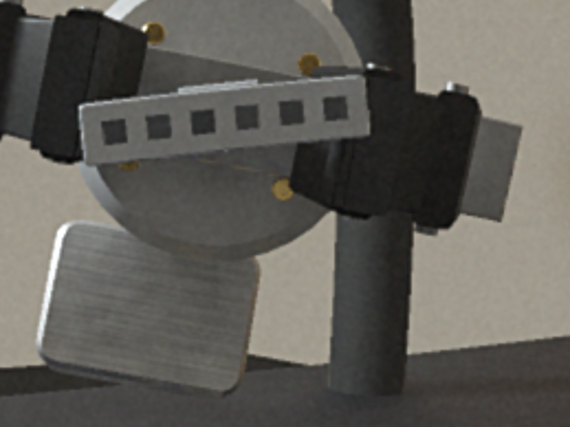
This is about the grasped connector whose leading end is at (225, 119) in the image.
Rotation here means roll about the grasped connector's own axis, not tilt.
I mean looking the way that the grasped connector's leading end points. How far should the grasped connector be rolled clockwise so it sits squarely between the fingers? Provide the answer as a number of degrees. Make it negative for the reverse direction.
-17

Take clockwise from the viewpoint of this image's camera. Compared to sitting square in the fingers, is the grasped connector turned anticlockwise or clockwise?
anticlockwise

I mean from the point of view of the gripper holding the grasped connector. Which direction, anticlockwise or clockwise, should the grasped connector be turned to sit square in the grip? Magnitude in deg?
anticlockwise, 17°
